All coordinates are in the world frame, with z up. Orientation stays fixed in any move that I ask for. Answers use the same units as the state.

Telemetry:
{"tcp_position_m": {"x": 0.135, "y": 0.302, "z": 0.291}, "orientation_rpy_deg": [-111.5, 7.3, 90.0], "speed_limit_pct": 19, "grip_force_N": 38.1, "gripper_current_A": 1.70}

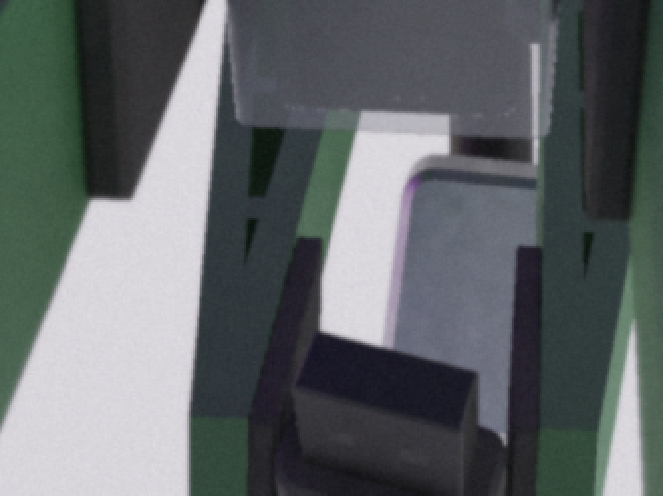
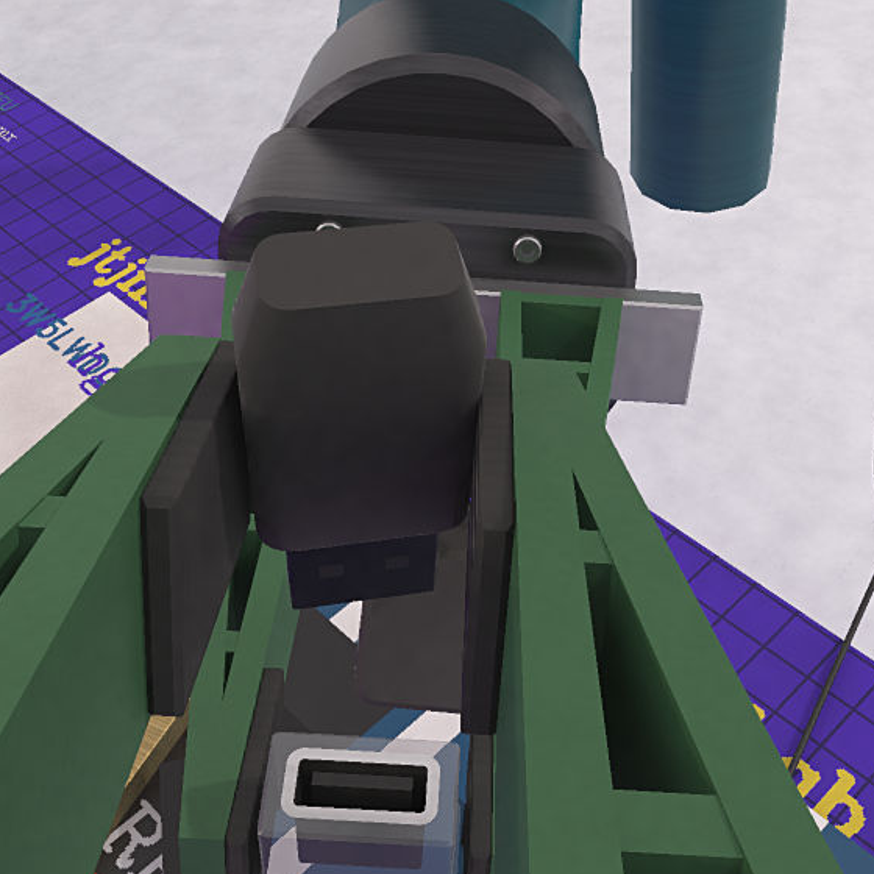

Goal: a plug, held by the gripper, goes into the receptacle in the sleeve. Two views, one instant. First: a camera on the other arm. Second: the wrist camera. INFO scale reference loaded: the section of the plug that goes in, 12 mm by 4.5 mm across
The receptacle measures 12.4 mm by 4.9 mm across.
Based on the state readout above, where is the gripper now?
{"x": 0.135, "y": 0.302, "z": 0.291}
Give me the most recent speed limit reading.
19%
